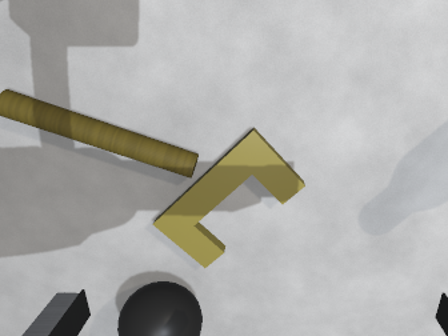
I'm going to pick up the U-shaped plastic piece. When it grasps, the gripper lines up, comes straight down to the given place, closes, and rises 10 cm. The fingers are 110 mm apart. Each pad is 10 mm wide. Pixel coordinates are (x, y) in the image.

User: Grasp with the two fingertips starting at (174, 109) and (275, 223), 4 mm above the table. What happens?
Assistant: It's held firmly, and lifts cleanly.
